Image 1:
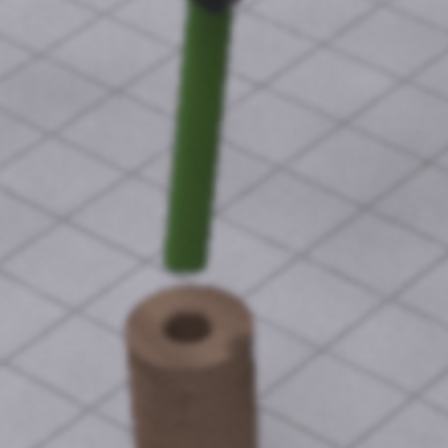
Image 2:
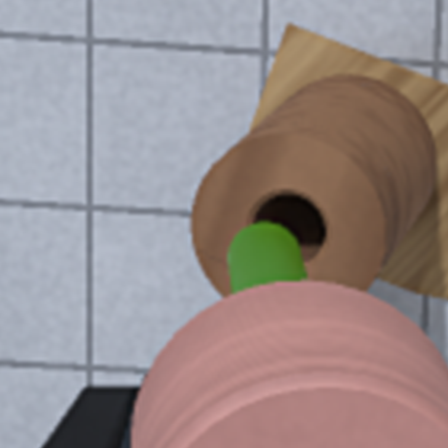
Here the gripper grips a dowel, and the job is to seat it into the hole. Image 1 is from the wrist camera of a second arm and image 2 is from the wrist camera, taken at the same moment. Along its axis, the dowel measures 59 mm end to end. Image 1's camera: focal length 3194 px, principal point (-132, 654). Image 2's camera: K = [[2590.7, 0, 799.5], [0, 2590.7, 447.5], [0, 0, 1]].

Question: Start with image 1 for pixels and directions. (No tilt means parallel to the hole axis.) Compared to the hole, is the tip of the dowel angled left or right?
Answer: Left.
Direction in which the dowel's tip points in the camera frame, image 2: [-0.24, -0.29, 0.93]
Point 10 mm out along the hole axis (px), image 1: (183, 249)
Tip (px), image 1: (184, 265)
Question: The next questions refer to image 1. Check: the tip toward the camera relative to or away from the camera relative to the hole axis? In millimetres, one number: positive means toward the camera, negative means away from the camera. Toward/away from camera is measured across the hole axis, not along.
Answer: 0
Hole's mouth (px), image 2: (288, 230)
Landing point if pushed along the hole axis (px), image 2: (287, 230)
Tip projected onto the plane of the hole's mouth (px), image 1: (188, 326)
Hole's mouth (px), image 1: (188, 325)
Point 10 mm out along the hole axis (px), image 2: (258, 264)
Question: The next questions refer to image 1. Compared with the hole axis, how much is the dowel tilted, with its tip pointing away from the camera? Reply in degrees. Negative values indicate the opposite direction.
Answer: -11
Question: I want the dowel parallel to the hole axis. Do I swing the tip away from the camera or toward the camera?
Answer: Away
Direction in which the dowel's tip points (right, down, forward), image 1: [-0.03, 0.81, 0.58]
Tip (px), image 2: (264, 257)
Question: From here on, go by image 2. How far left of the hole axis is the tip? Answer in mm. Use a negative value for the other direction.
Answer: 0
